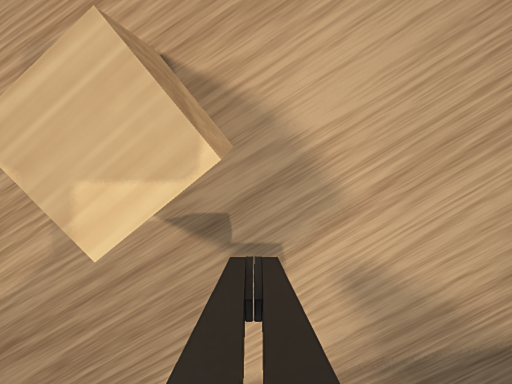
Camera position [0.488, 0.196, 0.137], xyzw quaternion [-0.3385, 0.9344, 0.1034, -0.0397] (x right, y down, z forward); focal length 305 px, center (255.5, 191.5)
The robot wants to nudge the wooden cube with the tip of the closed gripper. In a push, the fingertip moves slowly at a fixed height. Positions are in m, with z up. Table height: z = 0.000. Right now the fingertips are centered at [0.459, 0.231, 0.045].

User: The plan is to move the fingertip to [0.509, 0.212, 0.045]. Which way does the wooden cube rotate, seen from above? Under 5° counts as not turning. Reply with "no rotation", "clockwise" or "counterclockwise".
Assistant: counterclockwise

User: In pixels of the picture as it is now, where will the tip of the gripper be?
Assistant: [162, 118]

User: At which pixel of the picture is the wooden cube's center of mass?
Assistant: [130, 140]

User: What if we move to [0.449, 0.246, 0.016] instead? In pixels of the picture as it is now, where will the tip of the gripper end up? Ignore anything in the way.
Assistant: [249, 272]

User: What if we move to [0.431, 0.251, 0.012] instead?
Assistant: [274, 299]

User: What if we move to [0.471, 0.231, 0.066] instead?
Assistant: [216, 277]

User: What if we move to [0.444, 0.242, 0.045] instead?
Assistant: [266, 314]

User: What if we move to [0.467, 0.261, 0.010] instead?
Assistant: [198, 266]
